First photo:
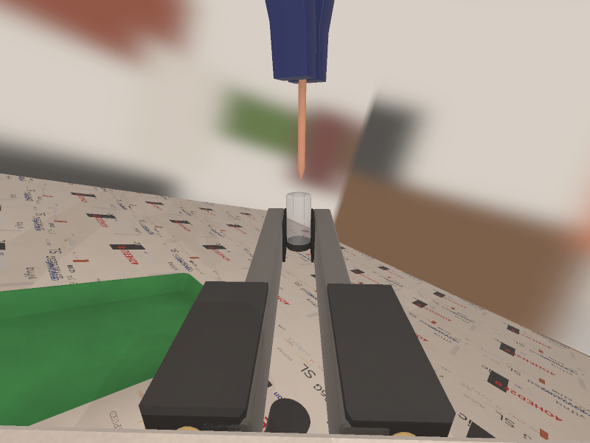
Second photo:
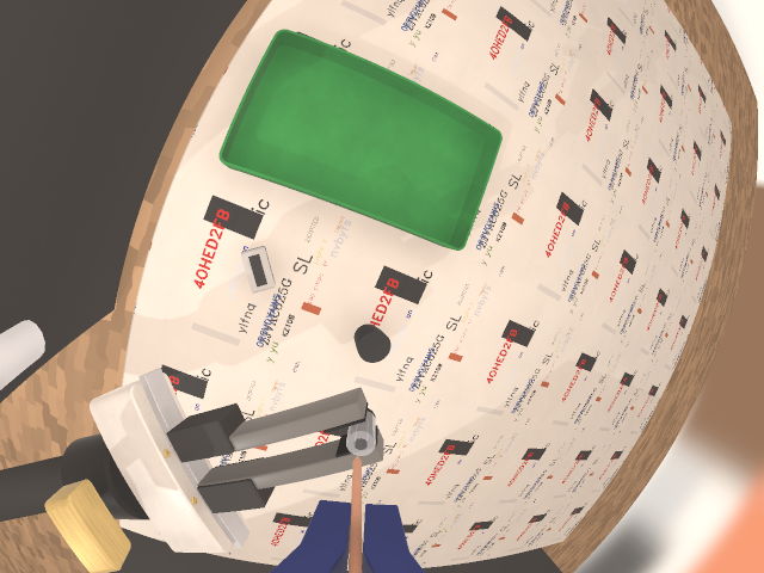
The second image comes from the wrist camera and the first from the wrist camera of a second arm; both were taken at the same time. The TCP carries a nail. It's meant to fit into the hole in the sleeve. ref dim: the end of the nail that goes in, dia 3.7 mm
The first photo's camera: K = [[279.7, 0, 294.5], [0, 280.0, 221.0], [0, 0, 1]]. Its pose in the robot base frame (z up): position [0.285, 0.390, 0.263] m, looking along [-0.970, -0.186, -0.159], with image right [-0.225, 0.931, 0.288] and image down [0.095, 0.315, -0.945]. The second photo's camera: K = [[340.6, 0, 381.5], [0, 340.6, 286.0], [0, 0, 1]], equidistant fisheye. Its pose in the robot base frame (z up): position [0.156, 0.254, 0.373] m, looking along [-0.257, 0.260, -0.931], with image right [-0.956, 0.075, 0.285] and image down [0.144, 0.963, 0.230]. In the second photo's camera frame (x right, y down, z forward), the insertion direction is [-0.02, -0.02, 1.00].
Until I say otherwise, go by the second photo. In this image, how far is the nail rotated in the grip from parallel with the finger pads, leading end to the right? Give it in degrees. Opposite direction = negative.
-3
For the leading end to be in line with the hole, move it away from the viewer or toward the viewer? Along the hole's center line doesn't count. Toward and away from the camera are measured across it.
Toward
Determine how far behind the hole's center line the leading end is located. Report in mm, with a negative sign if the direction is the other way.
2
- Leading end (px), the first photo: (301, 179)
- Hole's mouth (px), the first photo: (298, 194)
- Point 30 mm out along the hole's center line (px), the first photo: (298, 135)
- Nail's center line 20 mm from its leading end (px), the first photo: (301, 139)
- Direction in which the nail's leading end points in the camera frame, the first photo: [-0.01, 0.95, 0.31]
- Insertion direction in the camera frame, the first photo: [0.01, 0.94, 0.34]
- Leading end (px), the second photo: (357, 456)
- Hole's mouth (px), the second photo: (360, 444)
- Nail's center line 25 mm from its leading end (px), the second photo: (356, 488)
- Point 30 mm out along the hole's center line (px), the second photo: (357, 479)
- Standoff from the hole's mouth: 8 mm
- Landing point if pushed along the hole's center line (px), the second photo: (358, 447)
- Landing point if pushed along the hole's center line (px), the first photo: (301, 195)
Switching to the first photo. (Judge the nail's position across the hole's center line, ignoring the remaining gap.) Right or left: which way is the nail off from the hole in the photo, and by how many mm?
Right, 1 mm
